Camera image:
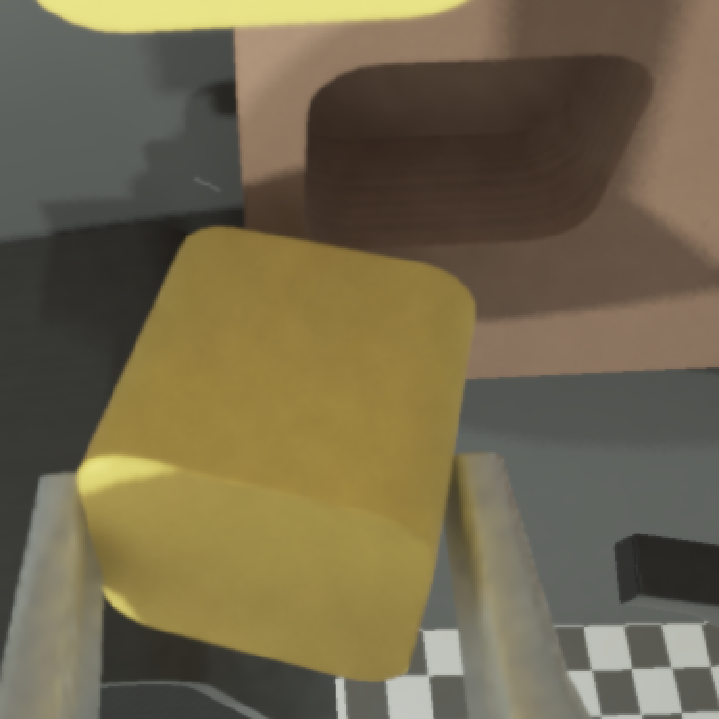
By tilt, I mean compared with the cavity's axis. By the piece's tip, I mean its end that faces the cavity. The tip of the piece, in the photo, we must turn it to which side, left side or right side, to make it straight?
left

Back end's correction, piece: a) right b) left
a

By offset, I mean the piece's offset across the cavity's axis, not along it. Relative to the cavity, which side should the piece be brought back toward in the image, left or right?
Right

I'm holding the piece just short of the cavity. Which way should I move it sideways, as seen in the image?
Right.

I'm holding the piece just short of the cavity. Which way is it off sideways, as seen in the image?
Left.

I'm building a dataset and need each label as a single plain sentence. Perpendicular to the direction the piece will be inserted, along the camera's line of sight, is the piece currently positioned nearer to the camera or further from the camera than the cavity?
It is positioned further from the camera.

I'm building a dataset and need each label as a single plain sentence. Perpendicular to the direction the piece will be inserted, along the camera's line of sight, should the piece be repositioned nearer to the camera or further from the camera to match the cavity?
It should be repositioned nearer to the camera.

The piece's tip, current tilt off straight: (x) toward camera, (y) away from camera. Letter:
y

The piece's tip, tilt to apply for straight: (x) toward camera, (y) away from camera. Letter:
x

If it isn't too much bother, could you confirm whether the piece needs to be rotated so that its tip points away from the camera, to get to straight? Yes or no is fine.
No
